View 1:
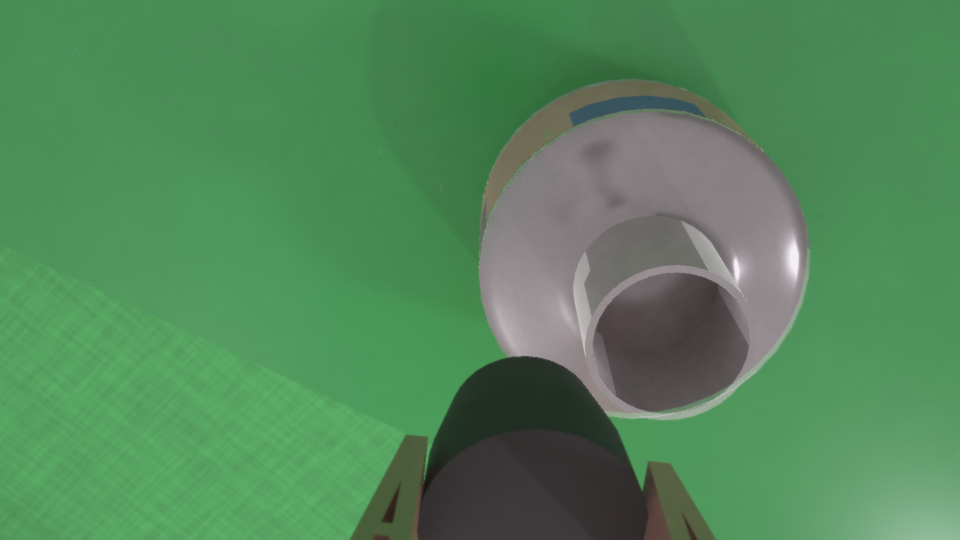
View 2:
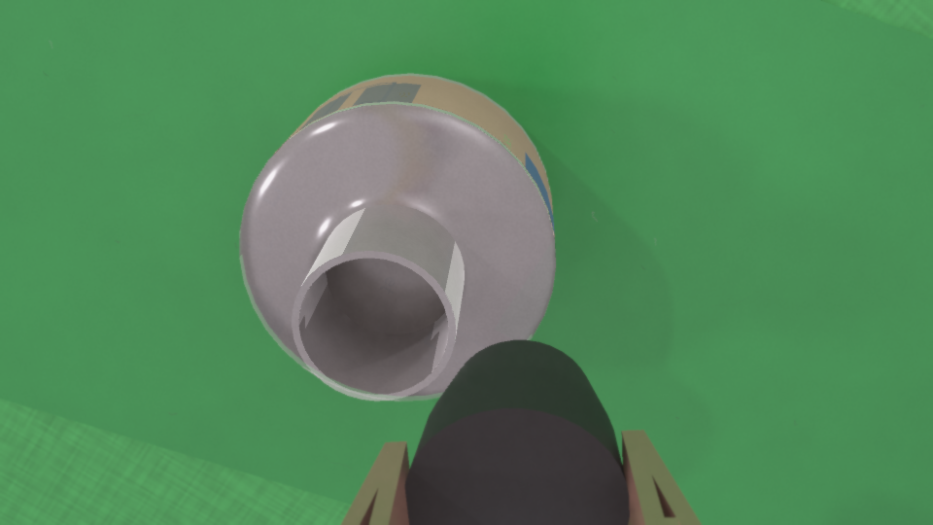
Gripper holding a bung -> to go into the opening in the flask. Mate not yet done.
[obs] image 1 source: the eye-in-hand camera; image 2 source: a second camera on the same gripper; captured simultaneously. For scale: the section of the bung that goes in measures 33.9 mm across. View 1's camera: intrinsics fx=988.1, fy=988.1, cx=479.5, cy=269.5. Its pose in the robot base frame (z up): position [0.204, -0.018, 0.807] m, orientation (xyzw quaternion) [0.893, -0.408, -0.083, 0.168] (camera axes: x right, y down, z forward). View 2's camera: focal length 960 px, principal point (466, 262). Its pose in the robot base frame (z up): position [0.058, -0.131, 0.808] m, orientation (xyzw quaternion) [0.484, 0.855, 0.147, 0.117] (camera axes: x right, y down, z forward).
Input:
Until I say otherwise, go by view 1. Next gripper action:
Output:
Move the bung 32.6 mm right and 11.0 mm farther from the camera. Then push it straight in.
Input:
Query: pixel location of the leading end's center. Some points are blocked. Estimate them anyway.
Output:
(522, 421)
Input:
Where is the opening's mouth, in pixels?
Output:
(670, 345)
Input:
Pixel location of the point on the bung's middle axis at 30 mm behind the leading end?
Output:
(532, 520)
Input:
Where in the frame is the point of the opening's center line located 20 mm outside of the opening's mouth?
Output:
(687, 388)
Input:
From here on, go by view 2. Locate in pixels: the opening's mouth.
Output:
(373, 328)
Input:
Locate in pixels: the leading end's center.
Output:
(521, 404)
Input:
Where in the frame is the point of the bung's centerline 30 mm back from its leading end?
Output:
(516, 497)
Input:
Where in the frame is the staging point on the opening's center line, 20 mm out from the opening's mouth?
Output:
(359, 368)
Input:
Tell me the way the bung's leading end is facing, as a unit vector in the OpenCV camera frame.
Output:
[0.08, -0.36, 0.93]
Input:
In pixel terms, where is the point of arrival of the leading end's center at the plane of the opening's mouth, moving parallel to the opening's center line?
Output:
(522, 318)
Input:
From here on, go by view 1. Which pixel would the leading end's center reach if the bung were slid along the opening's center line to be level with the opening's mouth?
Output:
(517, 332)
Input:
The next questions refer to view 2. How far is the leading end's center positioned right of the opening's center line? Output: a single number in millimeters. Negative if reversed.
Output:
33.2
